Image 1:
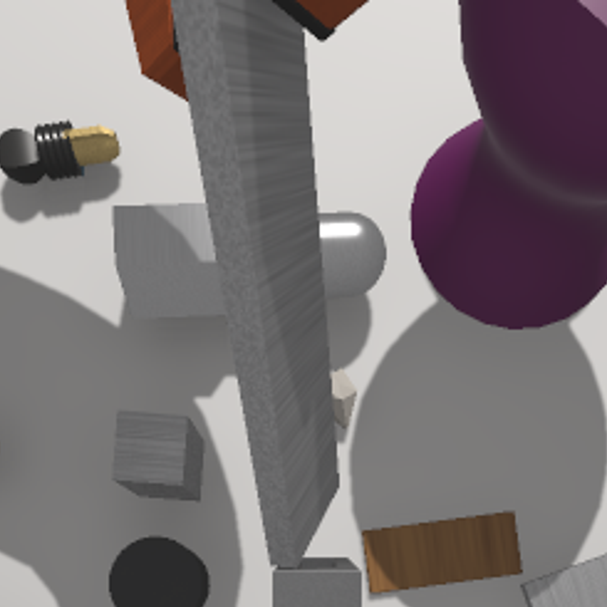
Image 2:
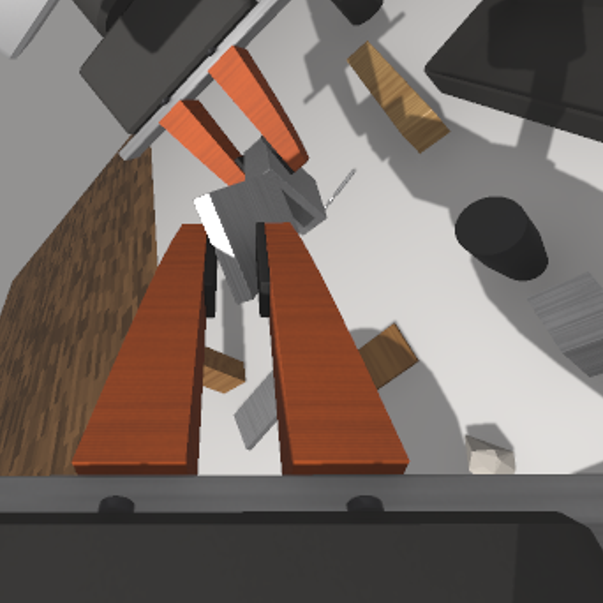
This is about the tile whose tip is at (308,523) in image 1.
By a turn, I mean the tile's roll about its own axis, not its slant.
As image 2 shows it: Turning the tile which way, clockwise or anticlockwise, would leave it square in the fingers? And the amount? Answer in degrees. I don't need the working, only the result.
clockwise, 23 degrees
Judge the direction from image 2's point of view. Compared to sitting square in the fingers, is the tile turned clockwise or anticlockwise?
anticlockwise
